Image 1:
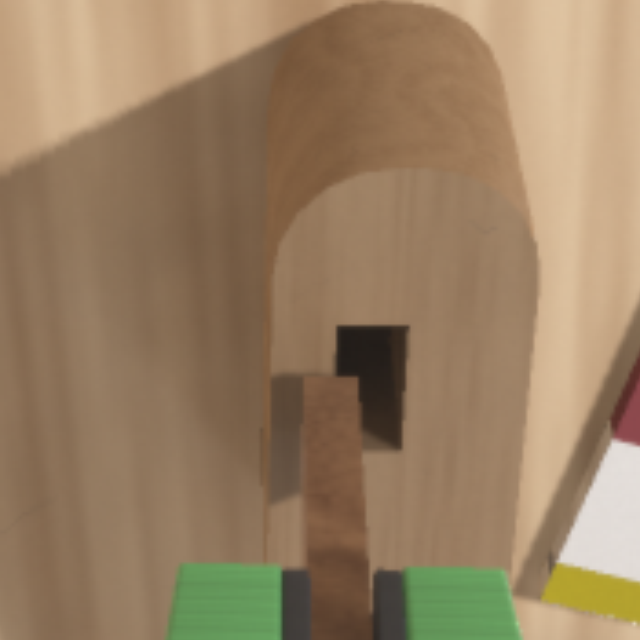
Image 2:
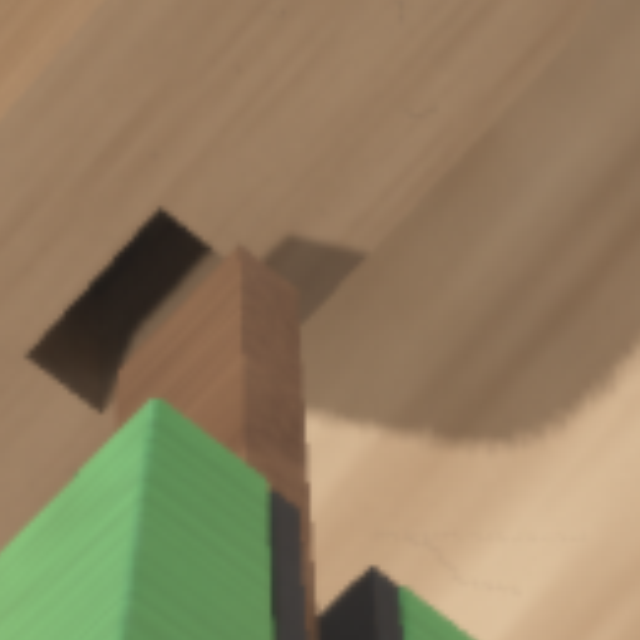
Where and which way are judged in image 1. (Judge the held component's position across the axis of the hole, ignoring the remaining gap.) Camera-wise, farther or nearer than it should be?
Farther

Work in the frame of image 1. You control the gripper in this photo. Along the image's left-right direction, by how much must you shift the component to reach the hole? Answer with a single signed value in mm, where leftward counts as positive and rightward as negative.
-3.7 mm

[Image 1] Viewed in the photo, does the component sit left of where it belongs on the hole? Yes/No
Yes

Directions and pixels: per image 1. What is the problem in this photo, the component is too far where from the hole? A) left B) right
A

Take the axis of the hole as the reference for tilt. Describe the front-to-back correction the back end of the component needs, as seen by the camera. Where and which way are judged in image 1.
Leaning away from the camera
